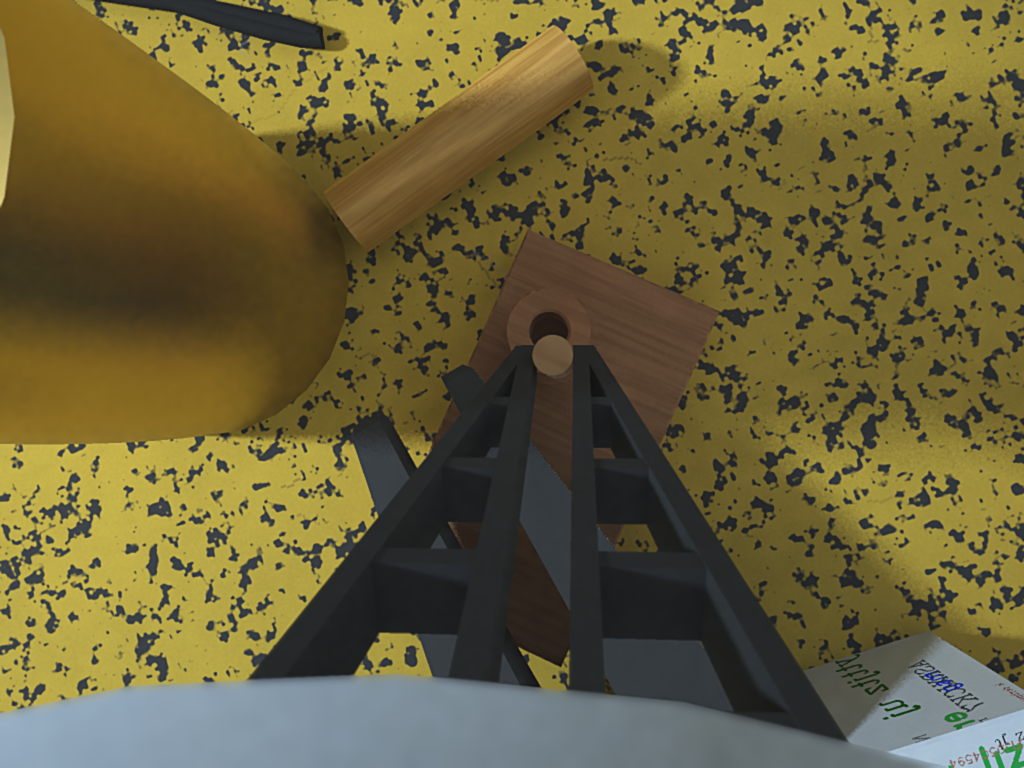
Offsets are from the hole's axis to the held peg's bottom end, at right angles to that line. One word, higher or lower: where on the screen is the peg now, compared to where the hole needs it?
lower

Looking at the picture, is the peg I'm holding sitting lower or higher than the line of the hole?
lower

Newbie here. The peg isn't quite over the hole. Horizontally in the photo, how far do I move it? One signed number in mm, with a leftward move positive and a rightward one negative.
+2 mm

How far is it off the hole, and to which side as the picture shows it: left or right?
2 mm to the right
